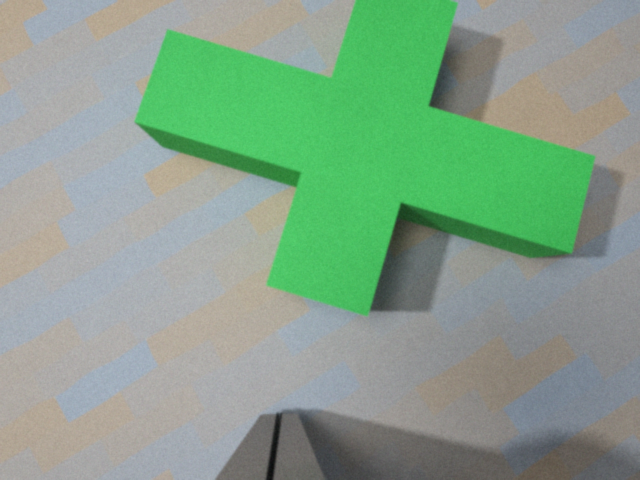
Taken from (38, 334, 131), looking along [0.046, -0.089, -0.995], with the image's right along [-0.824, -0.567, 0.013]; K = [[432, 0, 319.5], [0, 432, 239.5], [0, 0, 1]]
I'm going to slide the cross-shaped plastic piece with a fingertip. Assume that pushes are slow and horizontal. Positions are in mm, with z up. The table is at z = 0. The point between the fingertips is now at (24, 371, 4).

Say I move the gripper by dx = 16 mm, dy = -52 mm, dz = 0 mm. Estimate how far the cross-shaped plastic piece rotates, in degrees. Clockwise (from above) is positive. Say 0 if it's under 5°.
0
